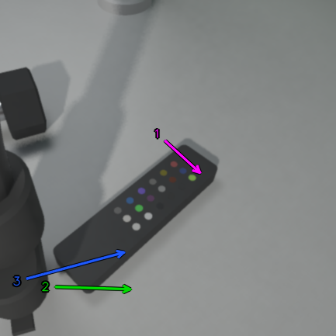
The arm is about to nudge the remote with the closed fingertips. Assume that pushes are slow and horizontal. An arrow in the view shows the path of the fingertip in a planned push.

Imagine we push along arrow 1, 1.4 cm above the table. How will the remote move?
It slides, and turns clockwise by about 20° (seen from above).
